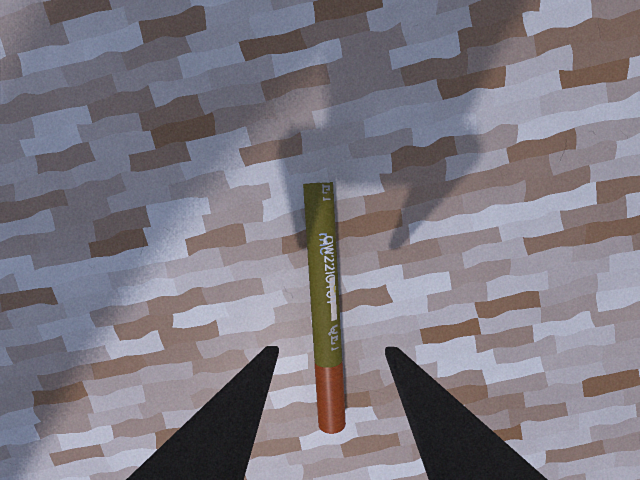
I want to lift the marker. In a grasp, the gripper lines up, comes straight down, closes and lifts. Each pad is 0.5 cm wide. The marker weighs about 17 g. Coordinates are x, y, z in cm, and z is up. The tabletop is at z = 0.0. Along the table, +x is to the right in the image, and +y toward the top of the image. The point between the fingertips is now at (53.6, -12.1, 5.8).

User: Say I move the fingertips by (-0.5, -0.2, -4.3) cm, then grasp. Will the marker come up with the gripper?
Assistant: No.
